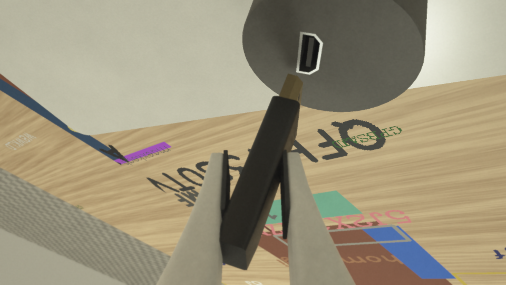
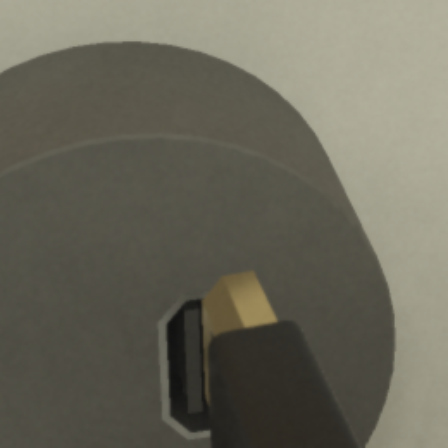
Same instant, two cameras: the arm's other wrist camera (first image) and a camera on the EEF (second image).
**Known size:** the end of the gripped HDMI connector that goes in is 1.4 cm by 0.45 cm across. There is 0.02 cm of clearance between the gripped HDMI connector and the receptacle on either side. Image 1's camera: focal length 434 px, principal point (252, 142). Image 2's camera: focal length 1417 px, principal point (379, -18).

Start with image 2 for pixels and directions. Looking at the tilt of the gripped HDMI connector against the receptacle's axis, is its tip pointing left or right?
left
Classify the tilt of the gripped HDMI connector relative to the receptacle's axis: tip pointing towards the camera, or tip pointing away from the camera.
towards
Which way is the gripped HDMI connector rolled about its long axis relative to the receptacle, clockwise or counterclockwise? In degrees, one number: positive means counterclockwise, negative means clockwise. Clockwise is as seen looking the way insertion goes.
0
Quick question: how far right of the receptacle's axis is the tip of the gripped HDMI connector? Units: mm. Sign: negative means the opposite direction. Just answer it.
3.4
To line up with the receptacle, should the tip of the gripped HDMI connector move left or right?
left
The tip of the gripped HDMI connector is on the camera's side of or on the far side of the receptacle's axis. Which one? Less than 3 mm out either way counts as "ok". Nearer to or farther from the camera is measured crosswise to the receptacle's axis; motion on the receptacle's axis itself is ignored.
camera's side
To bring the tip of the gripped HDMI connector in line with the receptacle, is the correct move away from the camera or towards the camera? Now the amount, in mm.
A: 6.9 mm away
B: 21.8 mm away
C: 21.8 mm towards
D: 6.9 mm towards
A
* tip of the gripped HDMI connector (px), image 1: (294, 91)
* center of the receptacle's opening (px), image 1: (309, 54)
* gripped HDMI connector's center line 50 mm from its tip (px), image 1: (232, 254)
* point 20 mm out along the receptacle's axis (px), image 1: (295, 111)
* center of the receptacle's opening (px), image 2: (194, 366)
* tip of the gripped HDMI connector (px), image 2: (228, 343)
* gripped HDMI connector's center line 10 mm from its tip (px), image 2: (258, 413)
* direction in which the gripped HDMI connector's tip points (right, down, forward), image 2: [-0.33, -0.34, 0.88]
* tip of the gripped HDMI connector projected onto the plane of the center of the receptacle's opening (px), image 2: (215, 295)
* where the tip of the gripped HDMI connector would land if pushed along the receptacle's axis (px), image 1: (299, 71)
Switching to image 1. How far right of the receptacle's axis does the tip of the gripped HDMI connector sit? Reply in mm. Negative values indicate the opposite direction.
-1.6
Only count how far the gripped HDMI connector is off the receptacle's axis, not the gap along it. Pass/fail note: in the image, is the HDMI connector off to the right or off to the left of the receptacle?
Off to the left
